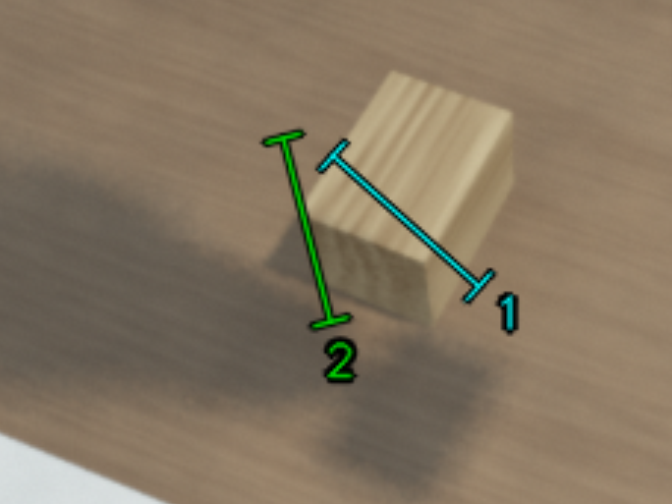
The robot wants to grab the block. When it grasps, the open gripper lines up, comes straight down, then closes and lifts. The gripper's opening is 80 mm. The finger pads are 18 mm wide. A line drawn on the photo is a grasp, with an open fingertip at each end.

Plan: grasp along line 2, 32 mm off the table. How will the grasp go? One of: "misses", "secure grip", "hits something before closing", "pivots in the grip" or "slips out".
slips out
